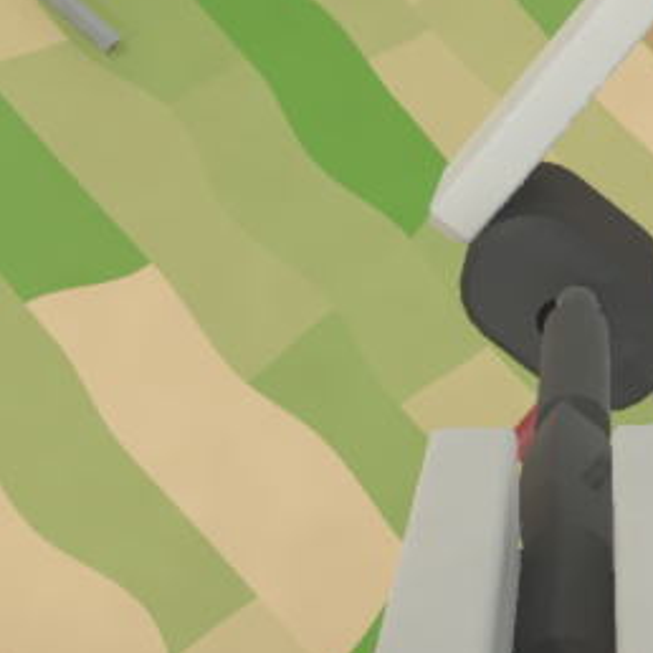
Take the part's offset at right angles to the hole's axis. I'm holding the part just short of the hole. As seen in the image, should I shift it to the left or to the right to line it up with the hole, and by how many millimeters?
To the left, 2 mm
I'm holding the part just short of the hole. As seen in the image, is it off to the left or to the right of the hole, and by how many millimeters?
To the right, 2 mm
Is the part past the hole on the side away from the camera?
No
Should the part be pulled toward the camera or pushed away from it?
pushed
